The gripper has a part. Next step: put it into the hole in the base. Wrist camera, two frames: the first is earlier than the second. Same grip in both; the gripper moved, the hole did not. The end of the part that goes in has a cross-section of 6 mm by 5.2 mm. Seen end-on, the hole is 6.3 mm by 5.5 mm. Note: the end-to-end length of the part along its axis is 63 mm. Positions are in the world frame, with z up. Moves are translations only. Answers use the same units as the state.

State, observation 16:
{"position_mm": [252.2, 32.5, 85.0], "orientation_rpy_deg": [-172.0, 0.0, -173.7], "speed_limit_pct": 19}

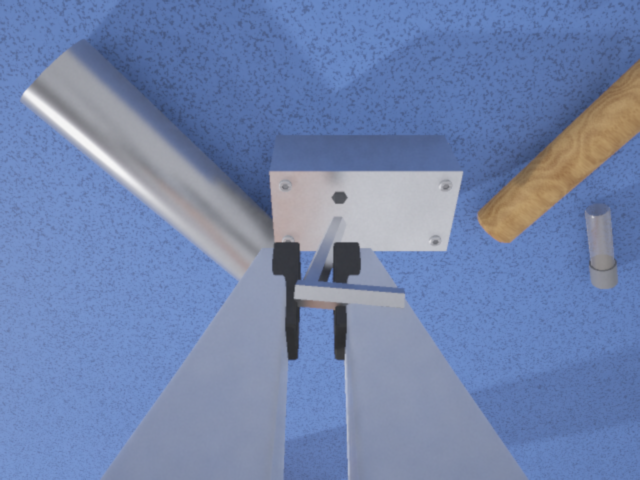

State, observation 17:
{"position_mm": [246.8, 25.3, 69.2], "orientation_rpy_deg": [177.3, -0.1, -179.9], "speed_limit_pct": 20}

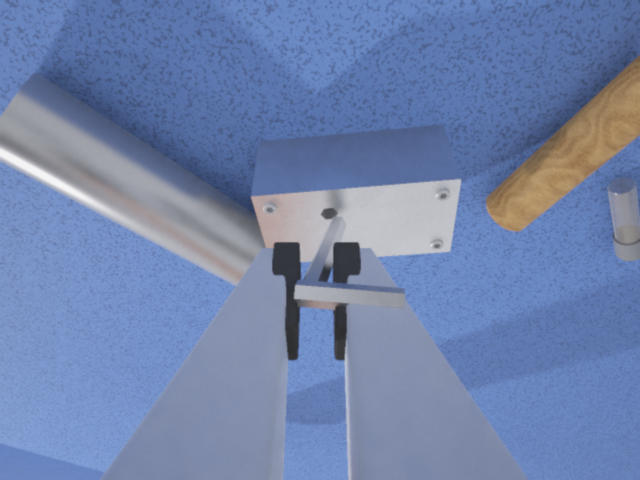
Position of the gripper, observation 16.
[252.2, 32.5, 85.0]
